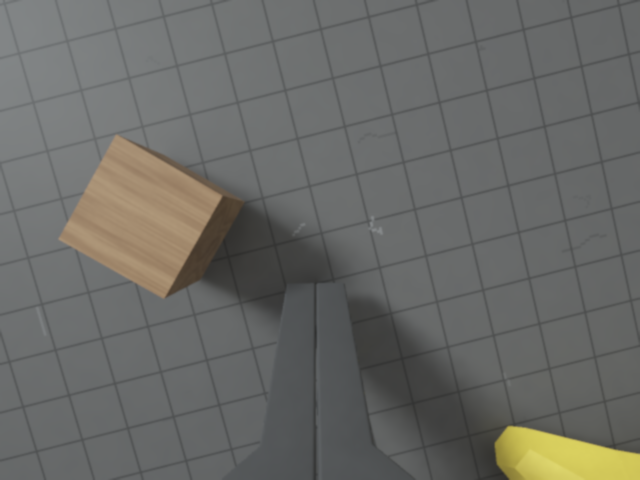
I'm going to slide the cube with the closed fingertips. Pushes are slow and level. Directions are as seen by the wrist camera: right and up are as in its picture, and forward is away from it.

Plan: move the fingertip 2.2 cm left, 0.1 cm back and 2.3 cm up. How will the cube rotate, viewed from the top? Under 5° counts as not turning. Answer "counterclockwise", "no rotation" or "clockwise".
counterclockwise
